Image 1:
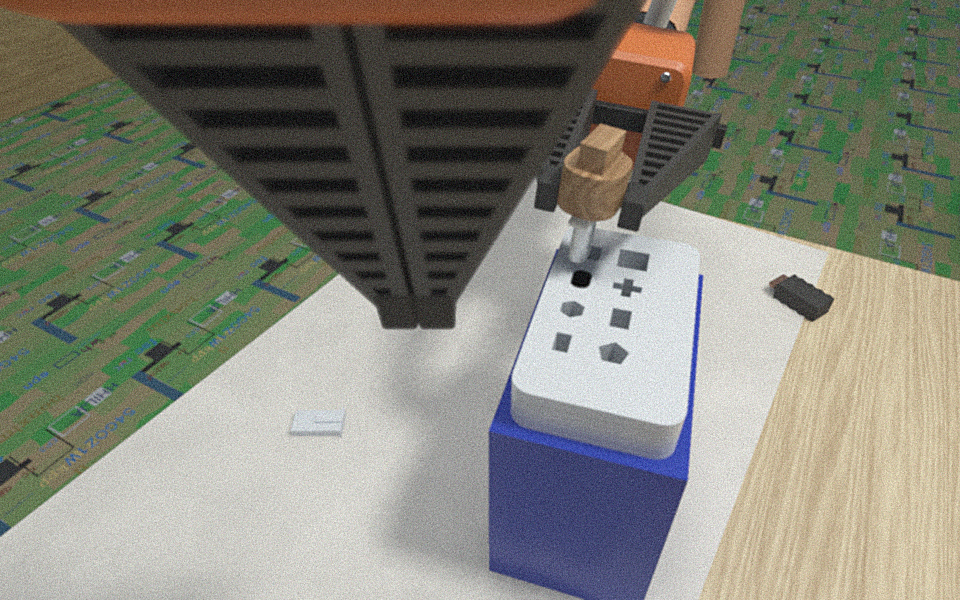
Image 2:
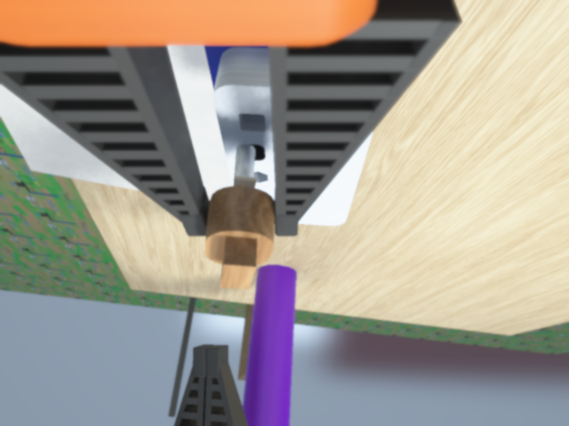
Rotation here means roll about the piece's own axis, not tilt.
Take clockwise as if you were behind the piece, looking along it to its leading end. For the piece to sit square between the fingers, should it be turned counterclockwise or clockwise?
counterclockwise
